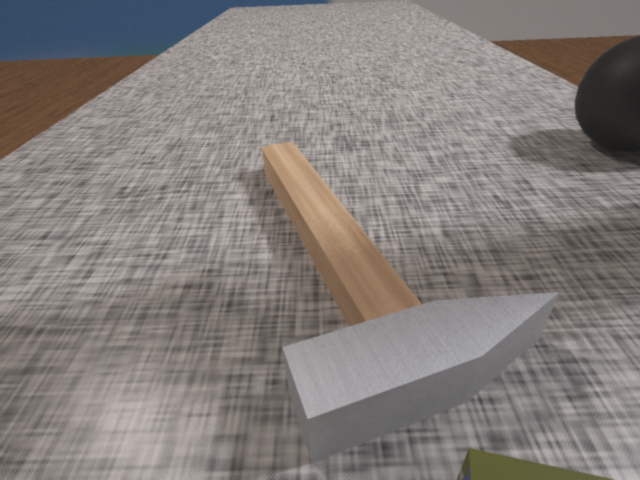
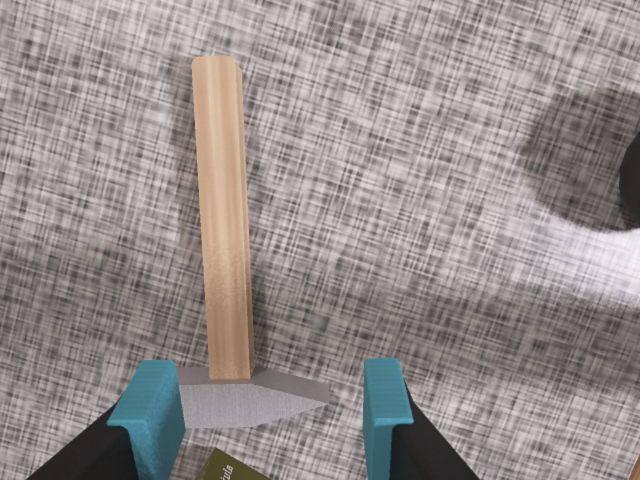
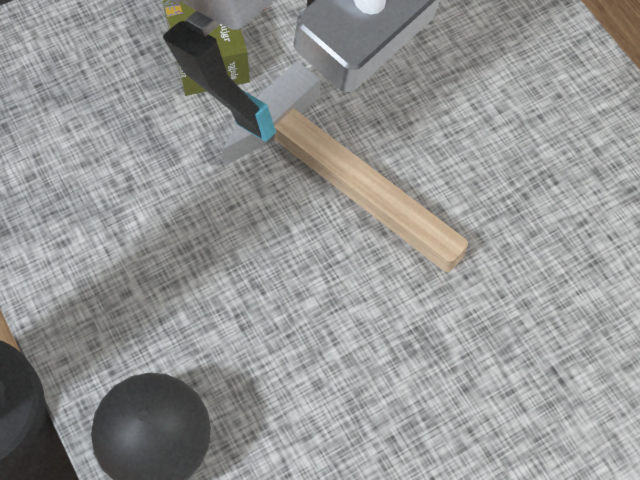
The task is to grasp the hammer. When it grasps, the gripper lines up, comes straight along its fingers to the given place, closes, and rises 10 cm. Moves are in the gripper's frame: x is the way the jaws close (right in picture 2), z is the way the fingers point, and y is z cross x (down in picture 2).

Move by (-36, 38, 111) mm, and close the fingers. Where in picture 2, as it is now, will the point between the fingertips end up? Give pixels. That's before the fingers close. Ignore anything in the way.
(229, 311)

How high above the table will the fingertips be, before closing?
10 mm

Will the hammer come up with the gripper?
Yes

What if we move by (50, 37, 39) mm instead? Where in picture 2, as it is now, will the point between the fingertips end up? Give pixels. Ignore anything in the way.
(412, 401)

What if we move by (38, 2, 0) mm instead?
(402, 399)
